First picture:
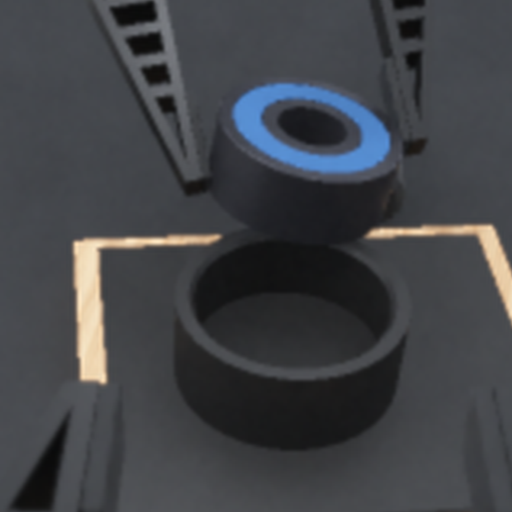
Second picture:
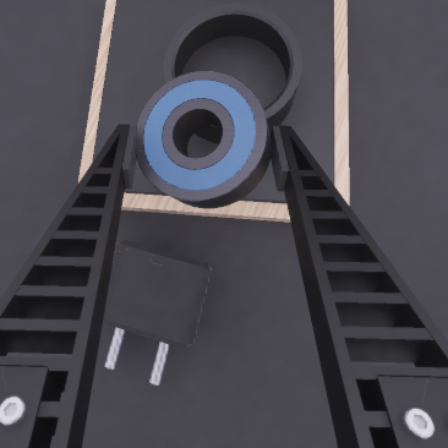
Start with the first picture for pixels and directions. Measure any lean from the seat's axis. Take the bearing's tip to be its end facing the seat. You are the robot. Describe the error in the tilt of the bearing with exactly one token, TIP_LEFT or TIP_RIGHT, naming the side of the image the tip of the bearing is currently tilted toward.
TIP_LEFT

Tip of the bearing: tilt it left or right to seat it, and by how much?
Right by 8°

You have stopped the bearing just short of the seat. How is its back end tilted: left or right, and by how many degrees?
Right, 8°

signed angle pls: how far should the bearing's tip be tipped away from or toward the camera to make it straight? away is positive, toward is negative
+3°

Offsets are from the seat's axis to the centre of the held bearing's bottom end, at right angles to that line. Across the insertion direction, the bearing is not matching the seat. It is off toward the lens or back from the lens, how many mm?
Back from the lens, 36.4 mm.
